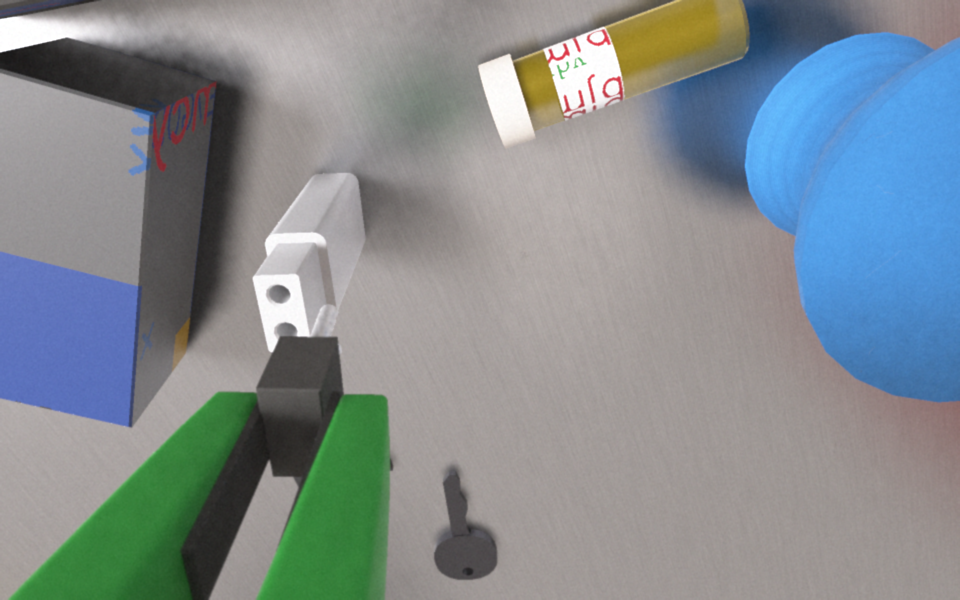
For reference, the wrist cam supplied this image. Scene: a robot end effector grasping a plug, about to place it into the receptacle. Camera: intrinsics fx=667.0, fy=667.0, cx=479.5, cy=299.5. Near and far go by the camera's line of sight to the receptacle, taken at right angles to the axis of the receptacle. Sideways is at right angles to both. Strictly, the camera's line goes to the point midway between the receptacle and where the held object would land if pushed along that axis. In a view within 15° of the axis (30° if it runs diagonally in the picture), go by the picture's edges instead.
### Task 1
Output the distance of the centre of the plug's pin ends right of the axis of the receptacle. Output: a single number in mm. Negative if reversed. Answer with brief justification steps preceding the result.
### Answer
Tip at (331, 330), receptacle at (283, 314)
Gap along the axis ≈ 5.4 mm
Pushed straight in, it lands at (337, 315)
Its miss has a component of 49.7 px right
Scale that way ≈ 5.47 px/mm
Offset = 49.7 / 5.47 = 9.1 mm
So: +9.1

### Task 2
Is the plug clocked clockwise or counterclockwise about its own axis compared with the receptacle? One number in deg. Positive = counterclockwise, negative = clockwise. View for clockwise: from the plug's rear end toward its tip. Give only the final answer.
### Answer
-3

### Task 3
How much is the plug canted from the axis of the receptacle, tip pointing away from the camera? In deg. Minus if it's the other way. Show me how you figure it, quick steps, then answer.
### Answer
If it were straight, the plug would be seen about 33° from end-on
It's seen about 35° from end-on
Its rear end leans 35 - 33 = 2° away from the camera, so its tip points towards the camera
So: -2

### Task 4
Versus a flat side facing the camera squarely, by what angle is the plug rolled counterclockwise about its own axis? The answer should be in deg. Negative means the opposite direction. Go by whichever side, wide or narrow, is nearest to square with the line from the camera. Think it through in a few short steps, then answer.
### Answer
Across its tip, its midline runs from (323, 330) to (339, 330)
Square to the camera, that would run from (323, 328) to (339, 333)
So it's rolled about 21° counterclockwise
So: +21

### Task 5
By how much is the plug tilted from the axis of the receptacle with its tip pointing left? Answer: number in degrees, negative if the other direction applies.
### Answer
+1
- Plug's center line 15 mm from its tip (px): (313, 382)
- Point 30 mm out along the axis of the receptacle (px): (230, 413)
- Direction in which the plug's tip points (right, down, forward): [0.00, -0.51, 0.86]
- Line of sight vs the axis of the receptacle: 33°
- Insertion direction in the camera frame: [0.00, -0.47, 0.88]
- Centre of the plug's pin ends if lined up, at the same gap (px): (275, 329)
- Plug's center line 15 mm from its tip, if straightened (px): (313, 378)
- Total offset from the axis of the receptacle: 10.1 mm
